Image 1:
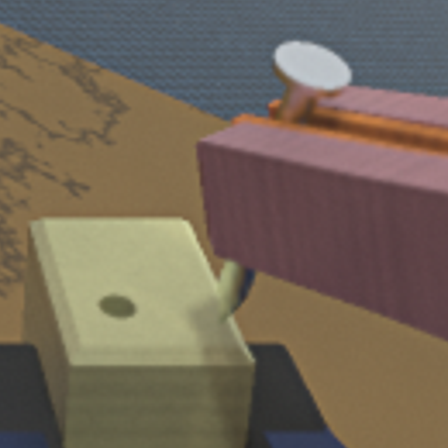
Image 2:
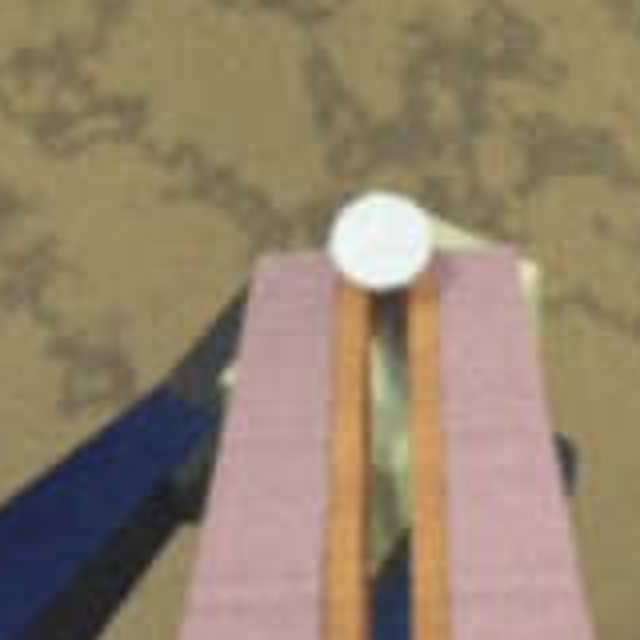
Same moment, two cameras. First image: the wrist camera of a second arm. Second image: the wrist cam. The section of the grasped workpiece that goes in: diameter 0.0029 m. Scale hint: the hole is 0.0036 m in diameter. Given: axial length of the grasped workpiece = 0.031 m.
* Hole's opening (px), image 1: (117, 306)
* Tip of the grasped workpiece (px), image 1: (221, 322)
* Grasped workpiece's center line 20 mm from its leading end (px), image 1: (278, 160)
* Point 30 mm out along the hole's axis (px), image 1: (142, 24)
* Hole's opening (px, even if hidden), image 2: (326, 338)
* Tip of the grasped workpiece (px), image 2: (400, 413)
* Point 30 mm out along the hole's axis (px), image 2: (298, 89)
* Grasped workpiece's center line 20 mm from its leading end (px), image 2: (389, 308)
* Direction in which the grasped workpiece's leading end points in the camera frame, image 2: [0.02, 0.59, 0.80]
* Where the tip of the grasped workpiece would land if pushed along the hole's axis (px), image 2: (401, 415)
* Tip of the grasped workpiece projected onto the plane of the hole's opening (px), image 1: (221, 325)
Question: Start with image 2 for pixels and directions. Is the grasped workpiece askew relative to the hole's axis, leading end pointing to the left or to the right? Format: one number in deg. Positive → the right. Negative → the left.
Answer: 1
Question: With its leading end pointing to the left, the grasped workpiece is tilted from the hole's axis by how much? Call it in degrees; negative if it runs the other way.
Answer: -1
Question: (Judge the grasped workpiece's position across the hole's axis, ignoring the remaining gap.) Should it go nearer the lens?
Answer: No
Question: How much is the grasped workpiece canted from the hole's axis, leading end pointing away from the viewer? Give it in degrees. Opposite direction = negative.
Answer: 12
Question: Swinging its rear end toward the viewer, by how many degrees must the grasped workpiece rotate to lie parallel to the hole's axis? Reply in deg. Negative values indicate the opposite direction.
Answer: -12
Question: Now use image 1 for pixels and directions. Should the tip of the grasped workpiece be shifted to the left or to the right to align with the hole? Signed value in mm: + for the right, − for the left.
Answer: -10
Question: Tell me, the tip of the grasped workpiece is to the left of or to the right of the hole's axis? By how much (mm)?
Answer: 10 mm right
